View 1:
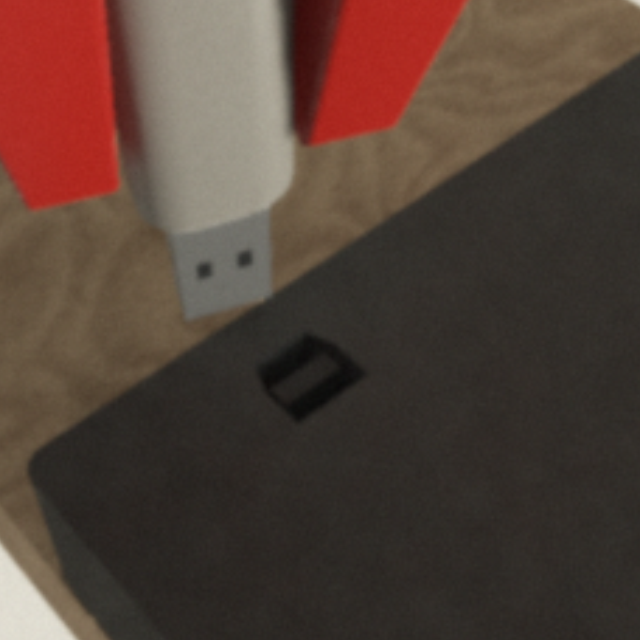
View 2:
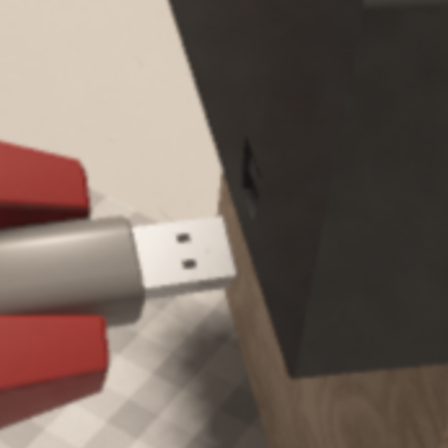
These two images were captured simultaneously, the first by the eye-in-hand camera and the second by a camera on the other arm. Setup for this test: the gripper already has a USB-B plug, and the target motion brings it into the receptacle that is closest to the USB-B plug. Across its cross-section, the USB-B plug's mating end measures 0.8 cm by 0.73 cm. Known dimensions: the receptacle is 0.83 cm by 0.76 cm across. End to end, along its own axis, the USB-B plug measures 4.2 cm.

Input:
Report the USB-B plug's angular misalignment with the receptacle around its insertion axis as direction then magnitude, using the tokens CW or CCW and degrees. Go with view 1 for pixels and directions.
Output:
CW 24
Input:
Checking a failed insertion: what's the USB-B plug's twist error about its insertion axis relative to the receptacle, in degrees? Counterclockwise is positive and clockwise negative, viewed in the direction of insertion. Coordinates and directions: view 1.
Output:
-24°
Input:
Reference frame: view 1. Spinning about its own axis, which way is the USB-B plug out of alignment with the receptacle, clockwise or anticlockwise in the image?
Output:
It's out clockwise.
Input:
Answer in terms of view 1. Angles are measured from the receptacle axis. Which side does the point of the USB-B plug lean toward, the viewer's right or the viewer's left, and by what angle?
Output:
The viewer's right, 3°
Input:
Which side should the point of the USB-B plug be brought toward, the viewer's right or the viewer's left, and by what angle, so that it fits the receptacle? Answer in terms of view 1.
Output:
The viewer's left, 3°
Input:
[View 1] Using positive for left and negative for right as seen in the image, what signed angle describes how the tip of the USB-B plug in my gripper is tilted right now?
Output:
-3°
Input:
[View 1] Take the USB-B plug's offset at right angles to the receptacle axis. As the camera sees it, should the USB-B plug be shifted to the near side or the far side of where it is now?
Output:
the near side
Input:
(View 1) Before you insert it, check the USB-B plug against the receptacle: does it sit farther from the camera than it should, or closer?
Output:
Farther
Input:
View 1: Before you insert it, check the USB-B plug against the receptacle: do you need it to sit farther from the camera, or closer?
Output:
Closer
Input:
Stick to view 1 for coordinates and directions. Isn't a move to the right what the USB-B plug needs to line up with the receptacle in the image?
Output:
Yes
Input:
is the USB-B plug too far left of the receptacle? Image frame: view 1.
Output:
yes
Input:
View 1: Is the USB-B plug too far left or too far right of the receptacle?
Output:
left
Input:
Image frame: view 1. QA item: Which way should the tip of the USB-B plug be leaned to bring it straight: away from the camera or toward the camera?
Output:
The tip should be leaned 3° toward the camera.
